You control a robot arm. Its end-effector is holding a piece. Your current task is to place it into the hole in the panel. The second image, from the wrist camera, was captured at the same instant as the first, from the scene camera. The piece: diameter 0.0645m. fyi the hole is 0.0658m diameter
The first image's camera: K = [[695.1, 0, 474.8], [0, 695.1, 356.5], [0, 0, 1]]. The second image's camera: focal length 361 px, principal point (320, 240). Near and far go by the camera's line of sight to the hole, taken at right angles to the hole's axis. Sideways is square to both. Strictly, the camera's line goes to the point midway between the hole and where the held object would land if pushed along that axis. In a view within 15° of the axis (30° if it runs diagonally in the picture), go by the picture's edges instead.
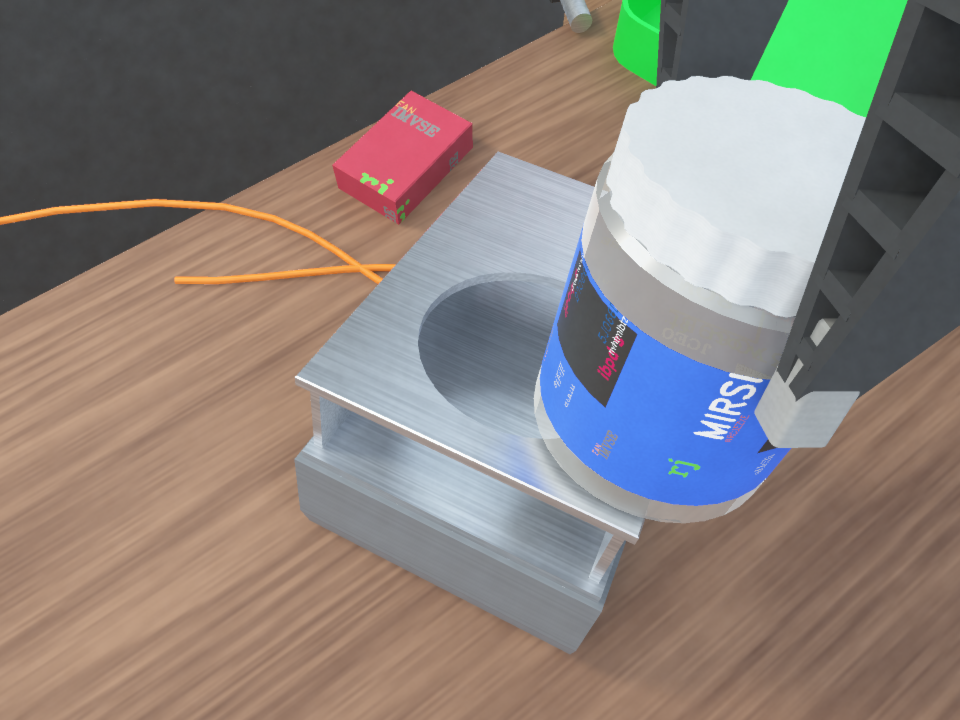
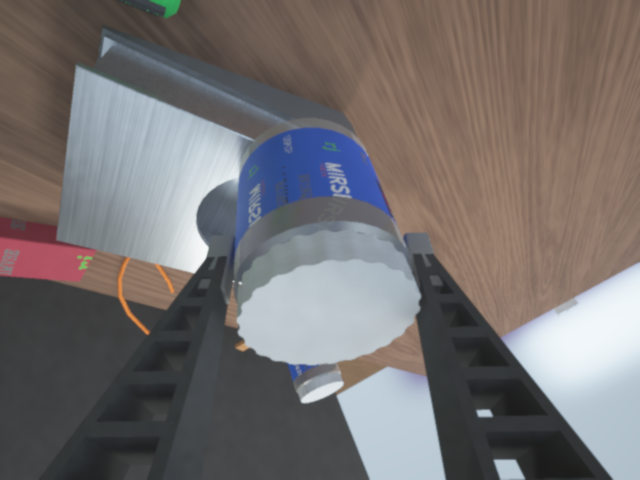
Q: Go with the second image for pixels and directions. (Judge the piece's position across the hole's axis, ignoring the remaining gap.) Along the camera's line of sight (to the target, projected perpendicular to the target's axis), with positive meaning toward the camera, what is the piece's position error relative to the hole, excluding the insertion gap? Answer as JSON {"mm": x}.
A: {"mm": 30}

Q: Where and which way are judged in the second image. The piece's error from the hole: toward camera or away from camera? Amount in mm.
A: Toward camera, 30 mm.

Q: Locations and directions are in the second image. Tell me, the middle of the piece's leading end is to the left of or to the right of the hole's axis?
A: right

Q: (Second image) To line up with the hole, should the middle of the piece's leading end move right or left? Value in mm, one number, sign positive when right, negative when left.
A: -26

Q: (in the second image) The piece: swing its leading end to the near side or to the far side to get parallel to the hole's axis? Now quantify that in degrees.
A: 0.2 degrees to the far side
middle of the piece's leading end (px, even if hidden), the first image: (648, 419)
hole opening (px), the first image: (529, 346)
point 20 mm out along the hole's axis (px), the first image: (543, 297)
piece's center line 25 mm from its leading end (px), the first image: (679, 360)
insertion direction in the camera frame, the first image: [-0.13, 0.66, 0.74]
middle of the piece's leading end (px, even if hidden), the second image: (305, 177)
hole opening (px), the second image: (258, 225)
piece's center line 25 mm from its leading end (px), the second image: (311, 210)
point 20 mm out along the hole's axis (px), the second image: (258, 251)
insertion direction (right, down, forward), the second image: [-0.12, -0.70, 0.71]
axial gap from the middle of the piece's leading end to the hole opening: 0 mm
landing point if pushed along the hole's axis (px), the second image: (305, 177)
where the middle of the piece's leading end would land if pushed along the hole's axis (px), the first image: (647, 421)

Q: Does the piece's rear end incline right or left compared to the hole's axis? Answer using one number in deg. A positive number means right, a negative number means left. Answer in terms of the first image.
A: 0.1
